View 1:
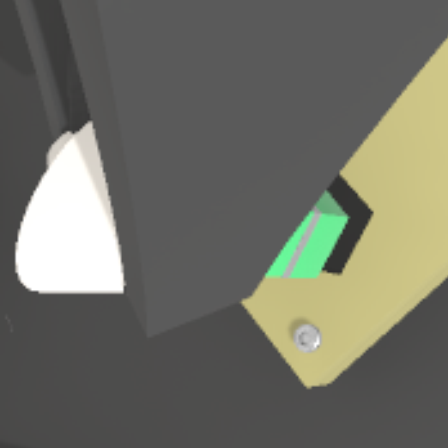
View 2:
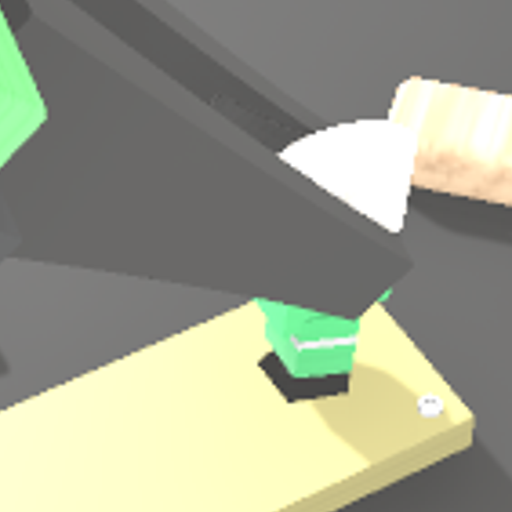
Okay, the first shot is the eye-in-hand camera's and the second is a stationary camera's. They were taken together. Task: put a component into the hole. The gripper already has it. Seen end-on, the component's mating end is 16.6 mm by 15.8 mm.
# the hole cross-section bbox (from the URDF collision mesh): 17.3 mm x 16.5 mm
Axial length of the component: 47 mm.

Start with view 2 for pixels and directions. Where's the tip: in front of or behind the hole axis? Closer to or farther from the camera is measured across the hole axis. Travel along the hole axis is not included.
Behind
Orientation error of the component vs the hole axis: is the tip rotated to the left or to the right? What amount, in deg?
4° left
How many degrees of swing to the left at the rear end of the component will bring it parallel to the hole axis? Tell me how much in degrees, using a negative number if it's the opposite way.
4
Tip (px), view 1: (299, 226)
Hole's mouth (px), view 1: (318, 221)
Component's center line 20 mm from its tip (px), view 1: (219, 217)
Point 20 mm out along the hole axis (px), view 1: (251, 213)
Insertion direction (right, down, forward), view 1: [0.63, -0.02, 0.77]
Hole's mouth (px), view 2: (308, 366)
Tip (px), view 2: (313, 345)
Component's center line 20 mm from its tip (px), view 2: (325, 269)
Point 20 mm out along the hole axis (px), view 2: (311, 289)
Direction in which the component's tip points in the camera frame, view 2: [-0.11, 0.64, 0.76]
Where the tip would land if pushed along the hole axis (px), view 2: (312, 363)
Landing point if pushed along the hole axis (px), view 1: (314, 227)
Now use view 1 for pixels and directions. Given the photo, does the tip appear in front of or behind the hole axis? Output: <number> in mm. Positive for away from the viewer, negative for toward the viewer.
0.5
